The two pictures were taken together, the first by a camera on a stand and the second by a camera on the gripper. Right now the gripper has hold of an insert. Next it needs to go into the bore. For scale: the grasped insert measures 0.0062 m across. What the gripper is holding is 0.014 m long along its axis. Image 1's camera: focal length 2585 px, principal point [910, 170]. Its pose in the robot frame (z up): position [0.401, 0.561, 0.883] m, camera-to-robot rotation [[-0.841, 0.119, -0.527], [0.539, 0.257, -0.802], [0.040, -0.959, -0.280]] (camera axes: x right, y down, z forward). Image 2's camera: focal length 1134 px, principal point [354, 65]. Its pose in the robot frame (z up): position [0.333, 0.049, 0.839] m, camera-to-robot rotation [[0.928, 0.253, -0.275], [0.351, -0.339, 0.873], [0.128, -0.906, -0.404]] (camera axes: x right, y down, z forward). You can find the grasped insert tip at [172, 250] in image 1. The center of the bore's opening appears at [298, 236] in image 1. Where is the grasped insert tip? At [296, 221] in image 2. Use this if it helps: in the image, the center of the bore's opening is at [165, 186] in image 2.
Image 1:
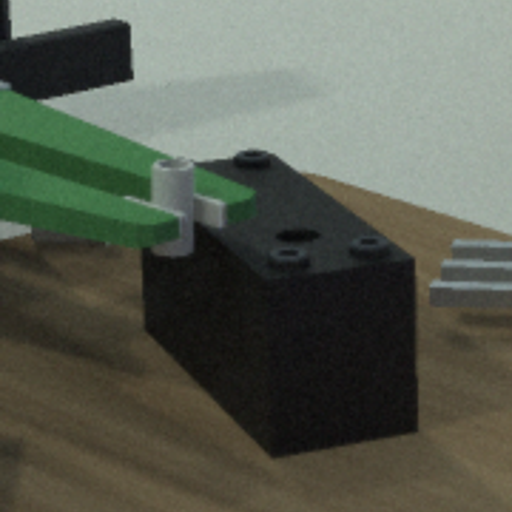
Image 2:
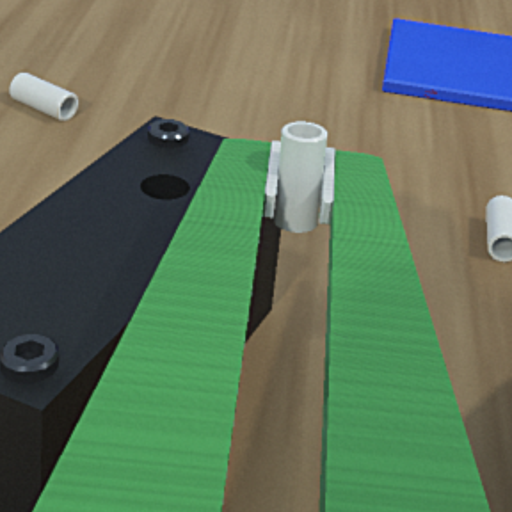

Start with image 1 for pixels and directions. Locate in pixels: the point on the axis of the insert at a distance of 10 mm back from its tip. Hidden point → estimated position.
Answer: [173, 189]
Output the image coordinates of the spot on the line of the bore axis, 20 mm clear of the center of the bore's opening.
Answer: [294, 116]
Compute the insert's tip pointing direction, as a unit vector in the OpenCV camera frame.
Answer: [-0.09, 0.95, 0.29]
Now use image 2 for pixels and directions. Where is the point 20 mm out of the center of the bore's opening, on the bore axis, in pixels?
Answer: [173, 62]
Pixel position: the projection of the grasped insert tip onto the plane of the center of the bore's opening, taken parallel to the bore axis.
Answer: [295, 225]
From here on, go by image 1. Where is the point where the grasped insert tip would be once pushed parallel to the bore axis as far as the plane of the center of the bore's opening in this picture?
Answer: [172, 254]
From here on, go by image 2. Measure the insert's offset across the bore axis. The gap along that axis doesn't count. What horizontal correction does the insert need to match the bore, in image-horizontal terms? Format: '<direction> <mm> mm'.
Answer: left 19.1 mm
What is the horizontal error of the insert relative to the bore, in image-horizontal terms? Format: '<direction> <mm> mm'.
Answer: right 19.1 mm
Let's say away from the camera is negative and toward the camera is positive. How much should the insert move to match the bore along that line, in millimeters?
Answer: -7.6 mm
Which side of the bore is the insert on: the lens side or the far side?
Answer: the lens side
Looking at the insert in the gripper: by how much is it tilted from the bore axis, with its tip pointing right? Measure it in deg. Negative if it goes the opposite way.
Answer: 1
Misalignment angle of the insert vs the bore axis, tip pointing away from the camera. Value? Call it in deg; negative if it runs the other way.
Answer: -3
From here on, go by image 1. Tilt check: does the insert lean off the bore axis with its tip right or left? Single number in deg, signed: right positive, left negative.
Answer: -3
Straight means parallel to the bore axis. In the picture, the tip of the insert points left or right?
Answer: left
